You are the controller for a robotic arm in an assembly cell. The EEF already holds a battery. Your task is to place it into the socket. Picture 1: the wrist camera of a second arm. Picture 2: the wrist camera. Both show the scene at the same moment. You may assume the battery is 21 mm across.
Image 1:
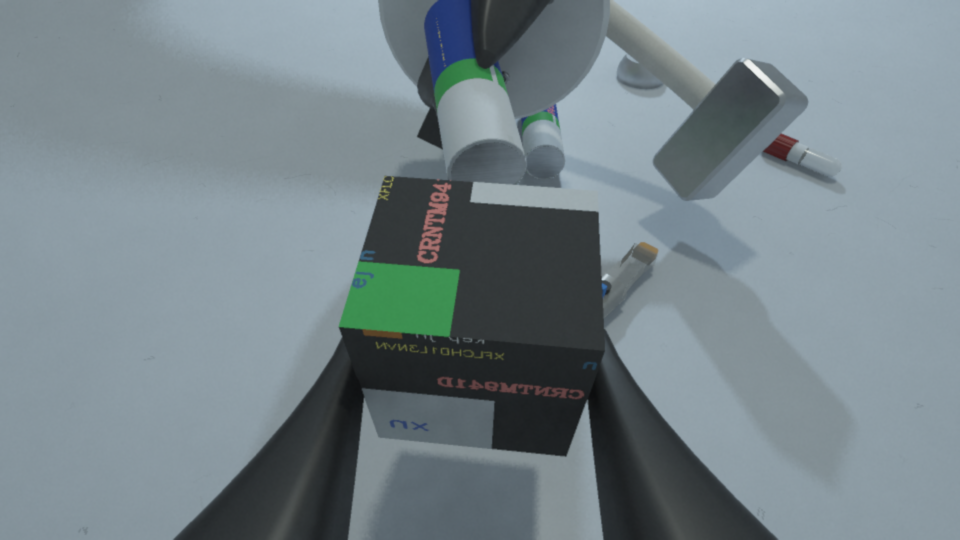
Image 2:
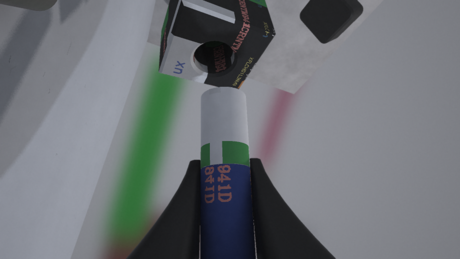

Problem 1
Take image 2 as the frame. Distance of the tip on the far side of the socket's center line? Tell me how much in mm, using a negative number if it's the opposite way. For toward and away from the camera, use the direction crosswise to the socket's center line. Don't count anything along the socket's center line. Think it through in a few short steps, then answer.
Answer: Image 2: tip at (223, 97), socket at (214, 60)
Image 1: tip at (487, 171), socket at (477, 250)
Let g be the gap along the axis, d the offset away from image 2's camera, and s the offset to the right in image 2
s ≈ 2.5 mm
In image 2 it looks 17.2 mm out along the axis: 0.65 g + 0.76 d - 0.01 s = 17.2
In image 1 it looks -0.2 mm across the axis (right is positive): -0.92 d + 0.39 s = -0.2
Solving: g = 25.0 mm, d = 1.3 mm
Answer: 1.3
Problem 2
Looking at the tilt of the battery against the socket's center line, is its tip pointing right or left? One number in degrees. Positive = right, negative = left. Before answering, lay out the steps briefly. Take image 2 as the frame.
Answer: Tip at (223, 97)
50 mm back along its center line: (226, 208)
If it were straight, that would be at (235, 201)
The difference has a component of 9.9 px left
At about 2.61 px/mm, that's 9.9 / 2.61 = 3.8 mm
Its back end leans asin(3.8 / 50) = 4° that way, so its tip points right
Answer: 4
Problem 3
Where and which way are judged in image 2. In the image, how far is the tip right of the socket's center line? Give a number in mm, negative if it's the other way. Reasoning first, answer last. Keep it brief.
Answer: Tip at (223, 97), socket at (214, 60)
Gap along the axis ≈ 24.8 mm
Pushed straight in, it lands at (219, 61)
Its miss has a component of 4.8 px right
Scale that way ≈ 1.92 px/mm
Offset = 4.8 / 1.92 = 2.5 mm
Answer: 2.5
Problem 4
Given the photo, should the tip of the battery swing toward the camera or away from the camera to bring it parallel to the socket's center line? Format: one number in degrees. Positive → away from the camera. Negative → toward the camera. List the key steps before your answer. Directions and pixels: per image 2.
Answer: If it were straight, the battery would be seen about 49° from end-on
It's seen about 62° from end-on
Its back end leans 62 - 49 = 13° away from the camera, so its tip points toward the camera
Answer: 13
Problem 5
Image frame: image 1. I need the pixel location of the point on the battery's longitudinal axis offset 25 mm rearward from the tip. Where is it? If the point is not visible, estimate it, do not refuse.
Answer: (473, 110)
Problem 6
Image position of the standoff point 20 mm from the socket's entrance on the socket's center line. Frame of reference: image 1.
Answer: (485, 191)
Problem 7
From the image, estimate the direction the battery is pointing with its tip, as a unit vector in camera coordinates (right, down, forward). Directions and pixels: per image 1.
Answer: [0.14, 0.80, -0.58]
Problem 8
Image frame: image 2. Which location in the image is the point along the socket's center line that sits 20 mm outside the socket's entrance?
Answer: (217, 88)
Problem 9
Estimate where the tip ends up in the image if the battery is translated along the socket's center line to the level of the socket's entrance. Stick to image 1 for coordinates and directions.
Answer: (477, 242)
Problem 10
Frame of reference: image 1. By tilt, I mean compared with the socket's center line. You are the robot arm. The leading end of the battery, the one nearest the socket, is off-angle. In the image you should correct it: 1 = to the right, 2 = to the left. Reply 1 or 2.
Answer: 2
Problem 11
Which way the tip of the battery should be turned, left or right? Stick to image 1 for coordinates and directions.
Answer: It should be turned to the left.
